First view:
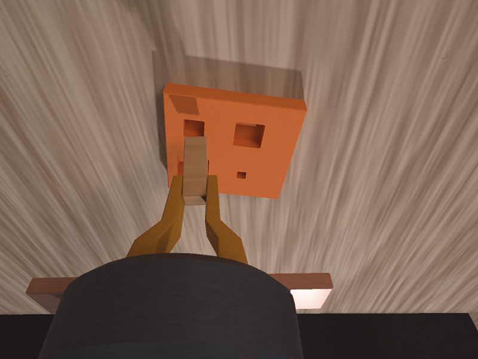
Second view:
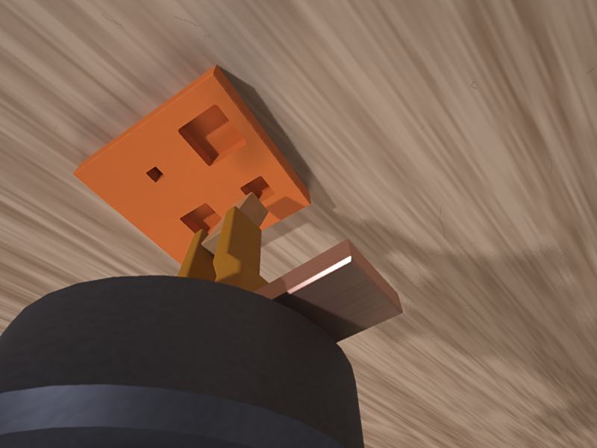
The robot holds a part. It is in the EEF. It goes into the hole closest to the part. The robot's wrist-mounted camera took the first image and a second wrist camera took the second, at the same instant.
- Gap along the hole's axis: 11.4 mm
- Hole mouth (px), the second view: (257, 191)
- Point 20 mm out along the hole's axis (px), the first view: (188, 151)
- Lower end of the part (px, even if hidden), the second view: (251, 208)
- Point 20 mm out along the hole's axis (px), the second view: (256, 217)
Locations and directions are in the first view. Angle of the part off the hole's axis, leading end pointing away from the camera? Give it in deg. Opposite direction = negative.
-15
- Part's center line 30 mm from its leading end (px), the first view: (195, 192)
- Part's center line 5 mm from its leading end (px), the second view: (247, 213)
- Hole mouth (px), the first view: (193, 129)
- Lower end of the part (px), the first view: (196, 142)
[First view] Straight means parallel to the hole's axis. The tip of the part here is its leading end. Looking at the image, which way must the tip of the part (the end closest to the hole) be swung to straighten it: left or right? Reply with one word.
right
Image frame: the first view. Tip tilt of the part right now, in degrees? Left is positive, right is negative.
+9°
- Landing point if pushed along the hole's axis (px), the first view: (198, 130)
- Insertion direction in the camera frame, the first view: [0.02, -0.69, 0.72]
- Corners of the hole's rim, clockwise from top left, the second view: (239, 188), (260, 175), (275, 193), (254, 205)
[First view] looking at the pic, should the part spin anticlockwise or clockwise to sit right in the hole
clockwise
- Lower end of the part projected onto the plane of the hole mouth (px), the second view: (252, 193)
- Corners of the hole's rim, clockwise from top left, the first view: (183, 119), (204, 121), (203, 138), (183, 136)
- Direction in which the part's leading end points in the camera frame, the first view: [-0.06, -0.87, 0.49]
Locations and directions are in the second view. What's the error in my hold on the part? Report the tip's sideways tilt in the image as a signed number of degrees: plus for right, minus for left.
15°
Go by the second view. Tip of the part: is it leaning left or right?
Right.
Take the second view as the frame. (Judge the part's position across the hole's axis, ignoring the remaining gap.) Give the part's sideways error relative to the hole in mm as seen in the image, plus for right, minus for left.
-2.4 mm
